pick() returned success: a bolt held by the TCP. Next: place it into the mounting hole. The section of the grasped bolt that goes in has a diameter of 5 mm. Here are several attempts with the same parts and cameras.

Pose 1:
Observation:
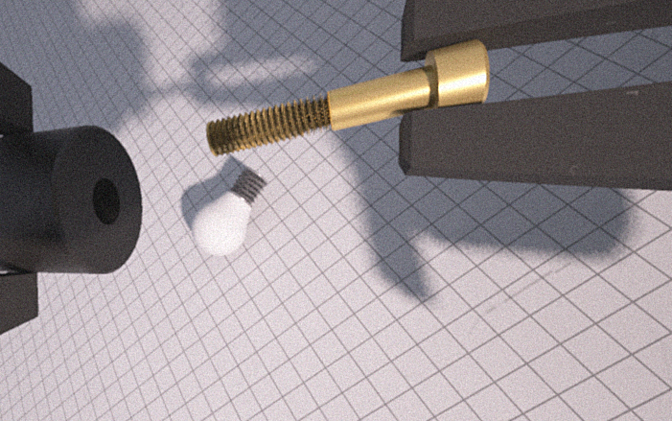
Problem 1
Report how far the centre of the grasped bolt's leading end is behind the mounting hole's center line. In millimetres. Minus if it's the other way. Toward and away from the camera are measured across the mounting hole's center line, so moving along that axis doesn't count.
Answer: +9.7

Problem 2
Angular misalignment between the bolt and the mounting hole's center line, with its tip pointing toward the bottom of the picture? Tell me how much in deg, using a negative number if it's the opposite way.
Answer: +7

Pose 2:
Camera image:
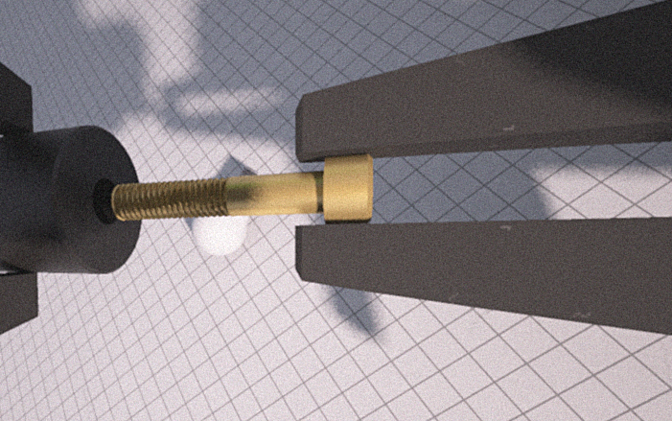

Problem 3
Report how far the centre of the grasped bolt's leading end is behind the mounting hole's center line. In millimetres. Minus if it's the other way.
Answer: +2.4

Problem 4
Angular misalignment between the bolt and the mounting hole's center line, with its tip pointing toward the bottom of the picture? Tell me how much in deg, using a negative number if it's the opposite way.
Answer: 0

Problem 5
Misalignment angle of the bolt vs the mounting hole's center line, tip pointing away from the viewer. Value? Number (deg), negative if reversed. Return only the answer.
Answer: +1

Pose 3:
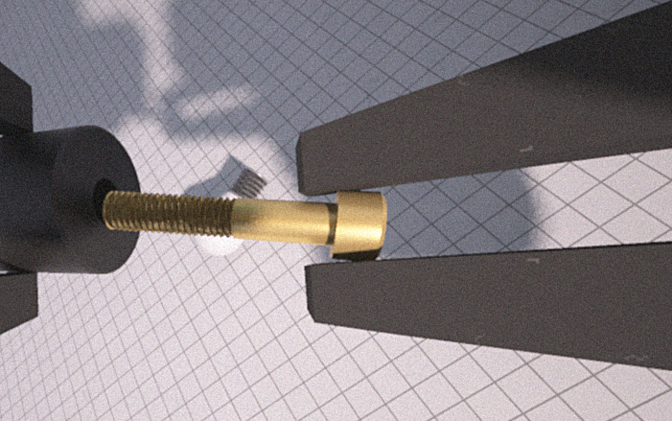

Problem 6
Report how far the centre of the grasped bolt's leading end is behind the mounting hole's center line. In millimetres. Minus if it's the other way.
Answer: -1.8

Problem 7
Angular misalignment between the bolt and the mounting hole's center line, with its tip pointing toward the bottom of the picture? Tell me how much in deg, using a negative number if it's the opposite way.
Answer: -6

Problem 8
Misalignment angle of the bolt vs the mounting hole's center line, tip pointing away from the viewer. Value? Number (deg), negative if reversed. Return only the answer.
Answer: -6

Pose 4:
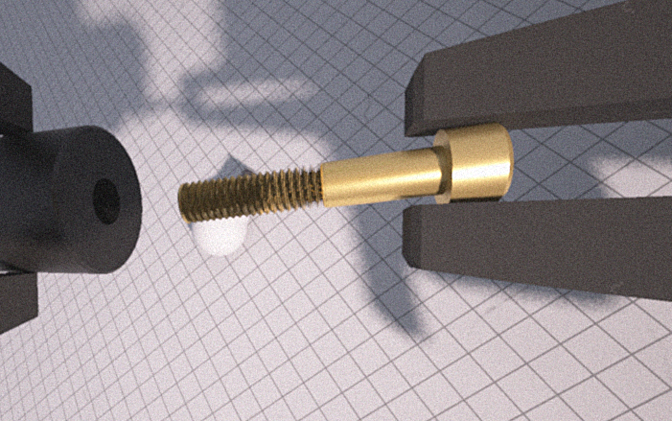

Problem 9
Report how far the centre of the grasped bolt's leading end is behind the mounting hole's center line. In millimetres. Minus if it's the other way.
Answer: -1.0

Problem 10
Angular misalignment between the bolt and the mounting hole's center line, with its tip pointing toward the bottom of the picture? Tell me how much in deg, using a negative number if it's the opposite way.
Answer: +4

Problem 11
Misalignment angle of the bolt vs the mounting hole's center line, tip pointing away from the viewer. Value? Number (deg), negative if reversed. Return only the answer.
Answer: -3

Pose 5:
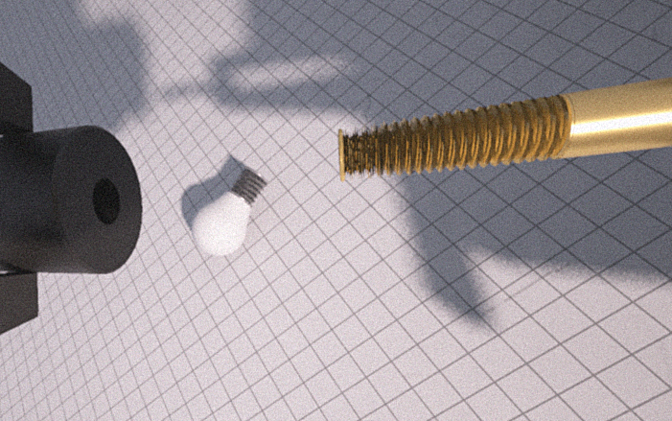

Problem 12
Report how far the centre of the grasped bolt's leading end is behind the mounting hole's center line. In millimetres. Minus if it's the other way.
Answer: -5.2

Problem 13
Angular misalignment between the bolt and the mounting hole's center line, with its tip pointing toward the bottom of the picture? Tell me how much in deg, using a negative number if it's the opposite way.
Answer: +3

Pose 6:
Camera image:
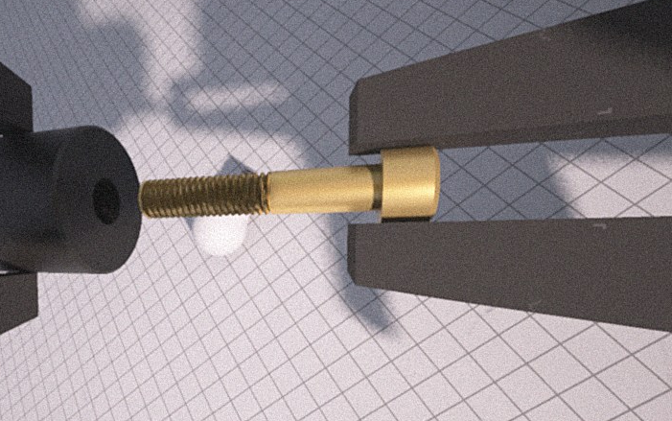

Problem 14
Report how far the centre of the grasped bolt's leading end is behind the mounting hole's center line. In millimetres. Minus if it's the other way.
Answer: 0.0

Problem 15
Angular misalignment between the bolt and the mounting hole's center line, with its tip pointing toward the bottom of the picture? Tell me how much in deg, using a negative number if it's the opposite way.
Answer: 0

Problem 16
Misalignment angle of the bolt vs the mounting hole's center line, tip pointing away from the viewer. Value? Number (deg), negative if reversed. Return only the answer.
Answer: 0

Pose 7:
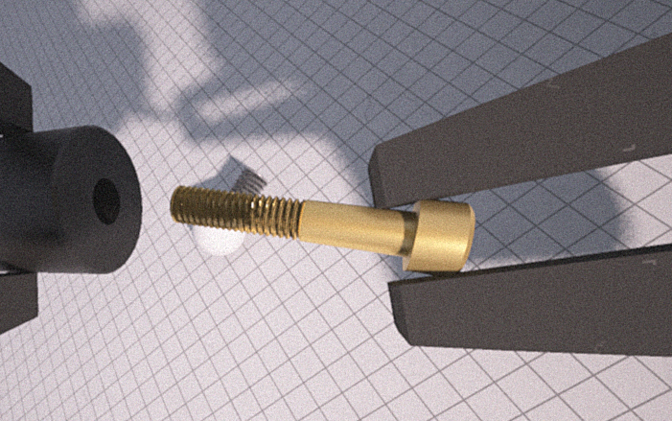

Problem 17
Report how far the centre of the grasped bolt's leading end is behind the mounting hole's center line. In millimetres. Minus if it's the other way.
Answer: +1.6

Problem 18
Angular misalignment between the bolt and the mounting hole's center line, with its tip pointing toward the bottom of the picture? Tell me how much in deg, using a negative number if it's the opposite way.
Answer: -9

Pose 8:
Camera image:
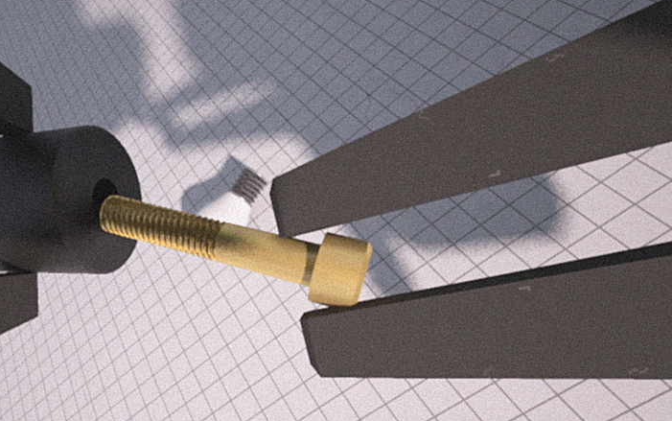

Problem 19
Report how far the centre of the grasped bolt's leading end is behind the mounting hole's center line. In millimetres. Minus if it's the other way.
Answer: -0.6

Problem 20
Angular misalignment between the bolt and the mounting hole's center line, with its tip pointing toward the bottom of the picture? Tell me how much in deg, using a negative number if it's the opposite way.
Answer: -14
